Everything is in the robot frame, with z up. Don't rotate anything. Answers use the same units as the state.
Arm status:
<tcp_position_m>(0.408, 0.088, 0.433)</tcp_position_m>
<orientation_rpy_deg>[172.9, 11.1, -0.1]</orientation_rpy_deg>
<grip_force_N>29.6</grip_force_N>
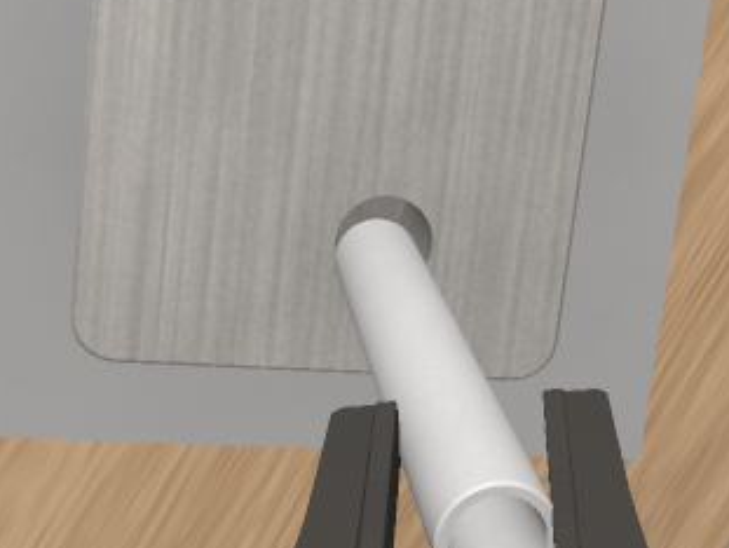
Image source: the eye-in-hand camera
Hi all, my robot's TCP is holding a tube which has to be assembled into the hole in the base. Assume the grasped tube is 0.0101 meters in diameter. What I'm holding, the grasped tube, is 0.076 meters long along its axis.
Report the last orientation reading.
[172.9, 11.1, -0.1]
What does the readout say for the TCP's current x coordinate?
0.408
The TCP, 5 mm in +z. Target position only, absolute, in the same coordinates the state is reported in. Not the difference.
(0.408, 0.088, 0.438)
